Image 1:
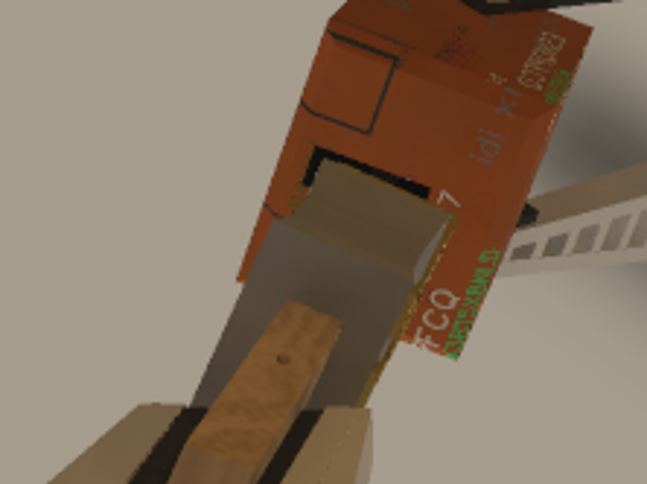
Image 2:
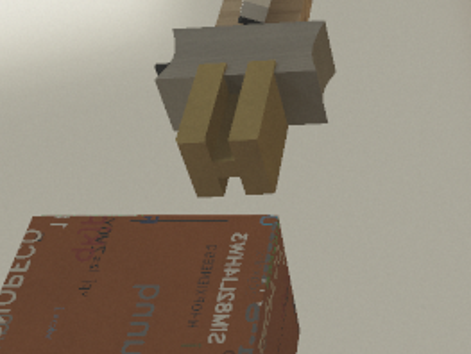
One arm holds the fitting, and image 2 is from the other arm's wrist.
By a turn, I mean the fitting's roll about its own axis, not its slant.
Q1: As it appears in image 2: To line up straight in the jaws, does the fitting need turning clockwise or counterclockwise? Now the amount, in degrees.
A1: Clockwise, 25°
